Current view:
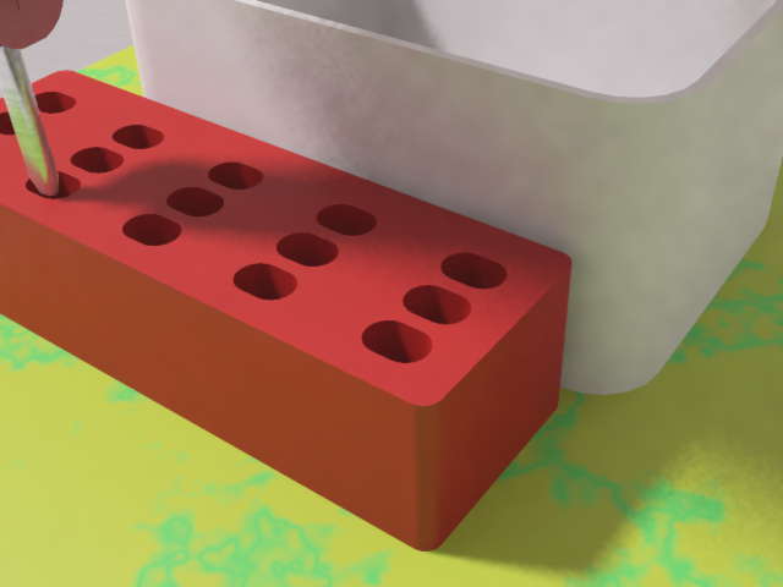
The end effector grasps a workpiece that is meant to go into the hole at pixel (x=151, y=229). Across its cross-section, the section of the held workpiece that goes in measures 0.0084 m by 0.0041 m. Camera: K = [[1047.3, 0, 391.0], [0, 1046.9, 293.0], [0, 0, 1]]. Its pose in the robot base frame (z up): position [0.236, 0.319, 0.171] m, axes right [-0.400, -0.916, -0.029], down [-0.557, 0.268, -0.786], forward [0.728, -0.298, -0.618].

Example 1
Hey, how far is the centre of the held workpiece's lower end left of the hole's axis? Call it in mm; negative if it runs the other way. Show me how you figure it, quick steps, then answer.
Lower end at [48, 192], hole at [151, 229]
Gap along the axis ≈ 0.5 mm
Pushed straight in, it lands at [49, 193]
Its miss has a component of 91.3 px left
Scale that way ≈ 4.54 px/mm
Offset = 91.3 / 4.54 = 20.1 mm
So: +20.1
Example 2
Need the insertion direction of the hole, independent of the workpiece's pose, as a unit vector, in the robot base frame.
[0.00, 0.00, -1.00]
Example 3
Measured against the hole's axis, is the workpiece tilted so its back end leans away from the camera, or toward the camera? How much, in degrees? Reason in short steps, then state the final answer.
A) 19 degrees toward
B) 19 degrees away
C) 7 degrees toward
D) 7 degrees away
Lower end at [48, 192]
30 mm back along its center line: [10, 69]
If it were straight, that would be at [16, 74]
The difference has a component of 7.4 px away from the camera
At about 1.94 px/mm, that's 7.4 / 1.94 = 3.8 mm
Its back end leans asin(3.8 / 30) = 7° that way, so its lower end points toward the camera
So: D
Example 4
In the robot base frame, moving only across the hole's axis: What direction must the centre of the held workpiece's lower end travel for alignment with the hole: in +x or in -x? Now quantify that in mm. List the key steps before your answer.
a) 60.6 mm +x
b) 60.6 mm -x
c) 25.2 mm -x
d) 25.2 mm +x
Move right ≈ 20.1 mm, along [-0.07, -1.00, 0.00]
Move away from the camera ≈ -23.8 mm, along [1.00, -0.07, 0.00]
x: 20.1 × -0.07 + -23.8 × 1.0 = -25.2 mm
So: c
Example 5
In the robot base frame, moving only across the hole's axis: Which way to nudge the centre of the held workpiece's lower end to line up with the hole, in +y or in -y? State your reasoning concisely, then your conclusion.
Move right ≈ 20.1 mm, along [-0.07, -1.00, 0.00]
Move away from the camera ≈ -23.8 mm, along [1.00, -0.07, 0.00]
y: 20.1 × -1.0 + -23.8 × -0.07 = -18.4 mm
So: -y
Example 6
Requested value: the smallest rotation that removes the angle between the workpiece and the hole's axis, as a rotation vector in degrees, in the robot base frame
[2, -7, 0]
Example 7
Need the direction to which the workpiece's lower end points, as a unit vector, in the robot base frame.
[-0.13, -0.03, -0.99]
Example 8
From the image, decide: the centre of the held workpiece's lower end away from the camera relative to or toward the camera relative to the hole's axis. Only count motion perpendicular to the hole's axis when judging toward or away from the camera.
Away
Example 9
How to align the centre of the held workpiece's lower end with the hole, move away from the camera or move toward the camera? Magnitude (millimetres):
Toward, 23.8 mm
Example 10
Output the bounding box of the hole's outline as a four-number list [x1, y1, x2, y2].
[122, 213, 181, 245]
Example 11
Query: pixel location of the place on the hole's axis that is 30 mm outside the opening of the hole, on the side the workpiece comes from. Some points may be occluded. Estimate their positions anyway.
[126, 108]
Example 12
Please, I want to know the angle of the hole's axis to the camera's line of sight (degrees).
57 degrees
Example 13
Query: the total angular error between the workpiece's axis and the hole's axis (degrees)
8 degrees
